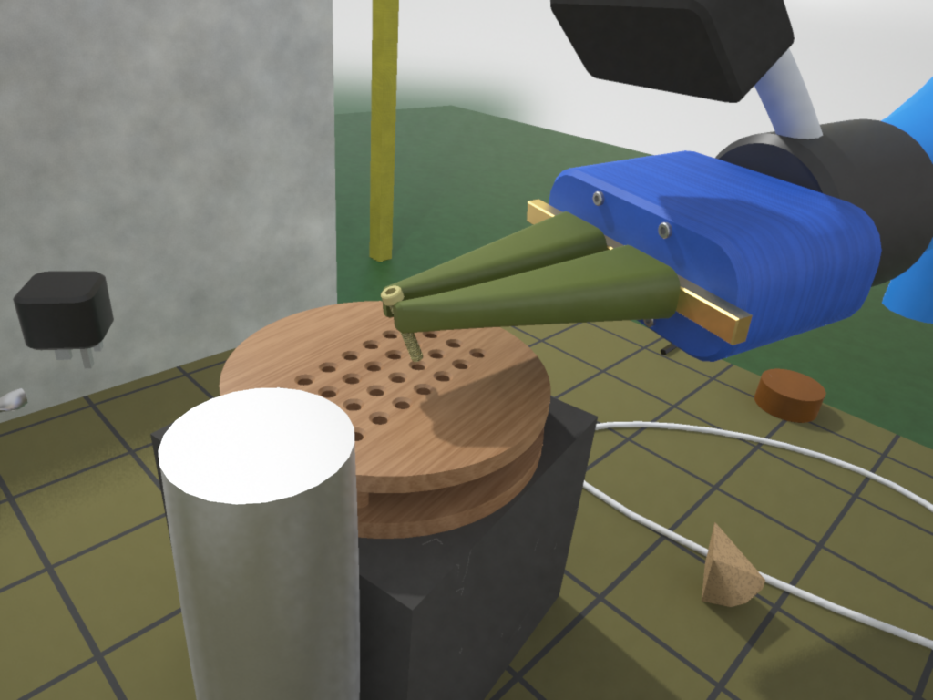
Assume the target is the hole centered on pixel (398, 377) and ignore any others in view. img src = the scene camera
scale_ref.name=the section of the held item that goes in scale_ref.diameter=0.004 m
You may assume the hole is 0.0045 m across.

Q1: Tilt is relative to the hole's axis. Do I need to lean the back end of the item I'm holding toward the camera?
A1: No.

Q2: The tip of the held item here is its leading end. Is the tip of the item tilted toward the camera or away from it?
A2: away
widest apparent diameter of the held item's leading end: 12 px
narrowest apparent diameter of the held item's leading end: 7 px
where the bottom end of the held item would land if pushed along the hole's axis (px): [416, 378]
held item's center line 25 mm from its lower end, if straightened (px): [421, 284]
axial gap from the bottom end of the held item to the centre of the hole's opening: 7.4 mm
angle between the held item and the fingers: 107 degrees
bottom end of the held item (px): [417, 358]
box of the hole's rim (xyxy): [391, 373, 405, 381]
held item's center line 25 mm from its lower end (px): [391, 293]
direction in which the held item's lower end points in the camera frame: [0.26, 0.76, 0.59]
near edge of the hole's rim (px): [398, 381]

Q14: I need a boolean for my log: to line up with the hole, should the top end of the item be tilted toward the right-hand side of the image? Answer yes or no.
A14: yes

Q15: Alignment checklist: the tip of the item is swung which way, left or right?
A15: right
